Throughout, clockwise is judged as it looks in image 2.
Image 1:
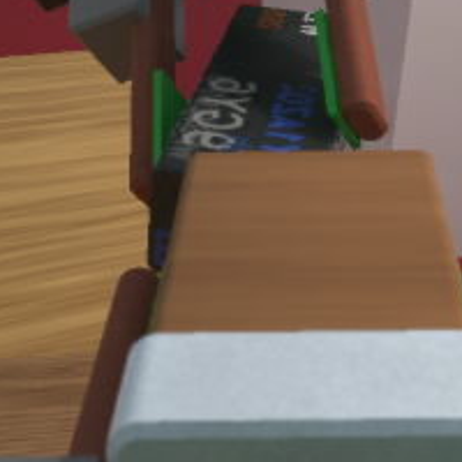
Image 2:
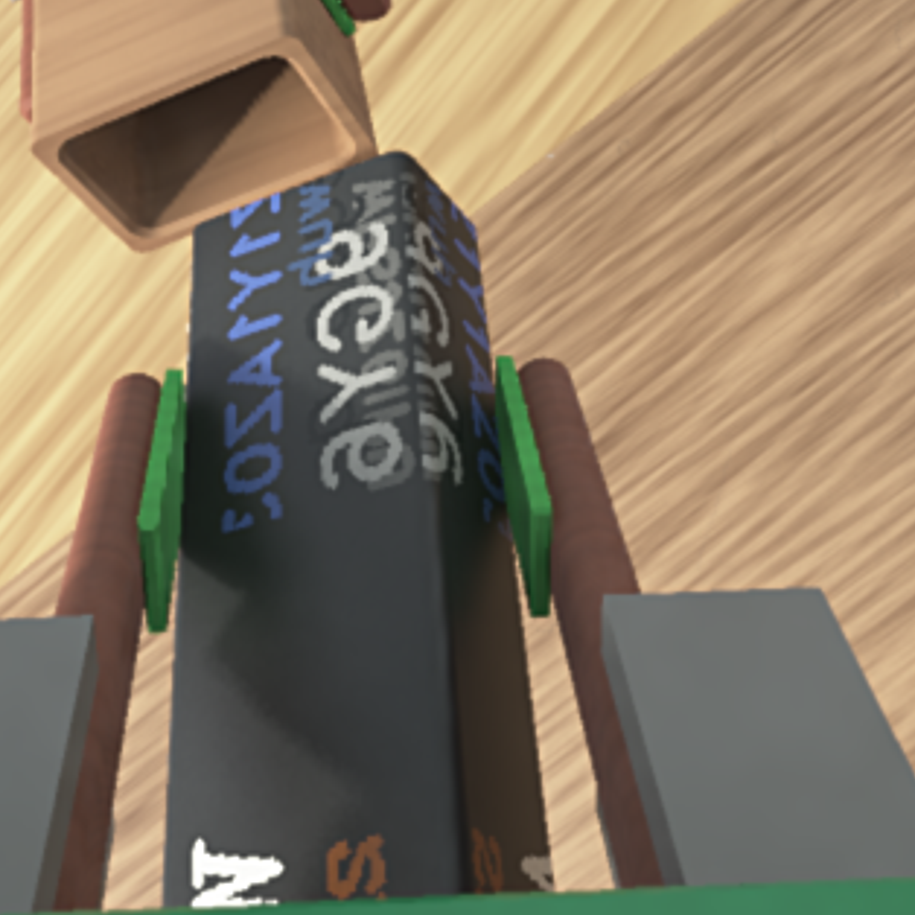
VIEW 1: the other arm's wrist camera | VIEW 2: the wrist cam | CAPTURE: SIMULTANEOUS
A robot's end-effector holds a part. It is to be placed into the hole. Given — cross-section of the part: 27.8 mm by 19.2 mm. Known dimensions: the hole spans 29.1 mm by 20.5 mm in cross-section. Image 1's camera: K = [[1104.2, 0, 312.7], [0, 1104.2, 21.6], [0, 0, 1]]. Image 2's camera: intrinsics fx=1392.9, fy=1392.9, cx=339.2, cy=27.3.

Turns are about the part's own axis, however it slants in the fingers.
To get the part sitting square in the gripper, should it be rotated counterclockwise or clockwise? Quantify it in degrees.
29° clockwise
